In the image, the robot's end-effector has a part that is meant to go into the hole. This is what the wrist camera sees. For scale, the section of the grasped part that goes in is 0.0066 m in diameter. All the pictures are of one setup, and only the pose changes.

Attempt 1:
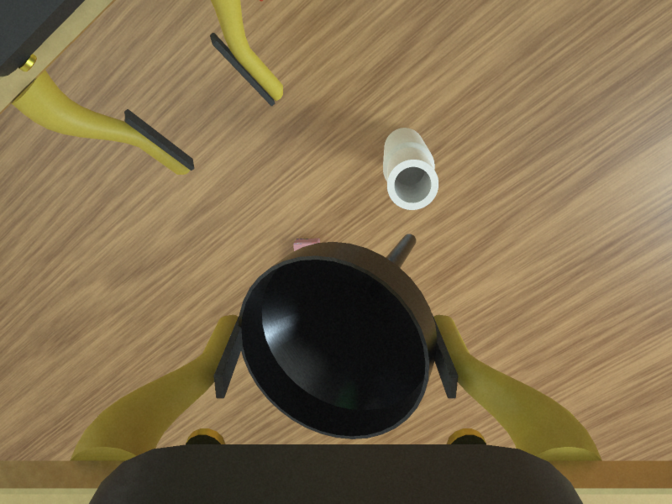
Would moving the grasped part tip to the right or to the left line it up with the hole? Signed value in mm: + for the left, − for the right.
-1

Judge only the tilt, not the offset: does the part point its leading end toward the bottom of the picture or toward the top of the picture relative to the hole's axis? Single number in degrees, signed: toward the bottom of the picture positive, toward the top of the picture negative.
0.3

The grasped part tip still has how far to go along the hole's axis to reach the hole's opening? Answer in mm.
Hard to tell when looking along the axis: probably 0 to 14 mm. A look from the side would settle it.

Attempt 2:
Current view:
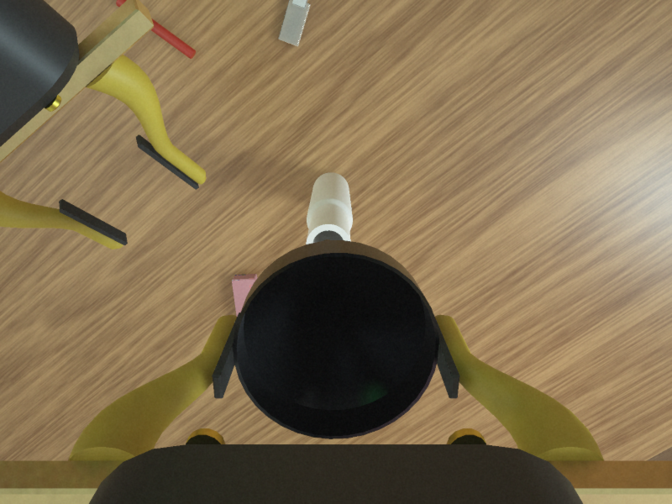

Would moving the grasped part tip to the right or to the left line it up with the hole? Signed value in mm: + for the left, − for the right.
0

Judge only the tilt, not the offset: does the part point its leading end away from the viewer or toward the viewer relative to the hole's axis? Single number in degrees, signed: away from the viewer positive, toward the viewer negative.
3.5

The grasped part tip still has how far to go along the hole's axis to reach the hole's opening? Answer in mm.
19 mm
